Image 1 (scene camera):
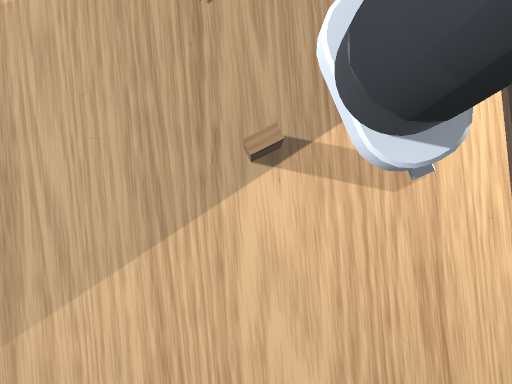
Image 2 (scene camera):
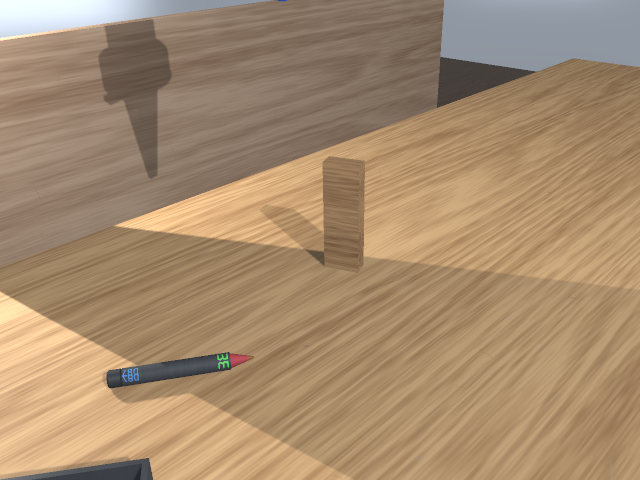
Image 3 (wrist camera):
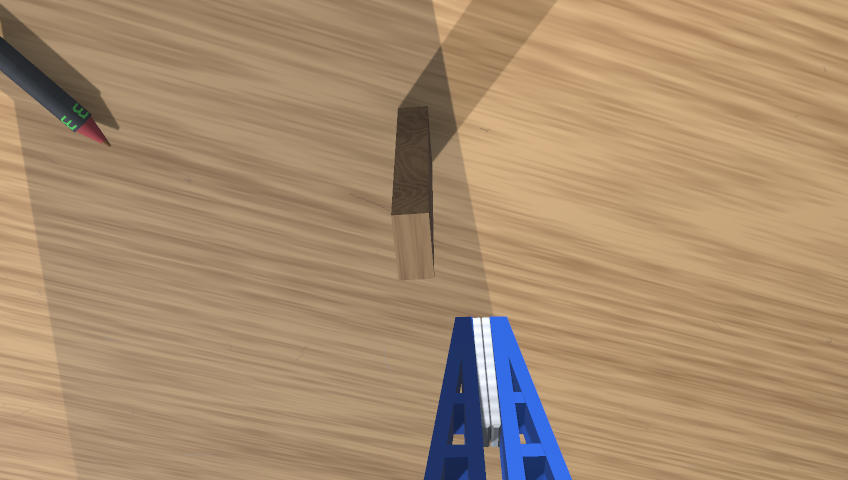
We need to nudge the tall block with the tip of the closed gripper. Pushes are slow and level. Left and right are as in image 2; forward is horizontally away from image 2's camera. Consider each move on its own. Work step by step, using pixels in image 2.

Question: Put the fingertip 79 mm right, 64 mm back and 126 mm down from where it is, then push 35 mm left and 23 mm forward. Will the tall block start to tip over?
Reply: Center of mass: [343, 215]
Path: [399, 197] to [348, 185]
The push is 70 mm up, and the edge of the base is 15 mm past the center of mass.
Tipping takes table friction over about 0.2, and most tables have more.
Answer: Yes

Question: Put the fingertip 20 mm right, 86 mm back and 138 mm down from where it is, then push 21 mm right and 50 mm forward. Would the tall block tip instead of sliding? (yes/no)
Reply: Center of mass: [343, 215]
Path: [316, 227] to [345, 197]
The push is 58 mm up, and the edge of the base is 7 mm past the center of mass.
Tipping takes table friction over about 0.1, and most tables have more.
Answer: yes

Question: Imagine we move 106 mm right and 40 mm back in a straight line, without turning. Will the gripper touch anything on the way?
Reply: Path of the gripper's tip: [284, 0] to [444, 4]
Height above the table: 196 mm to 196 mm
Nothing is in the way.
Answer: No
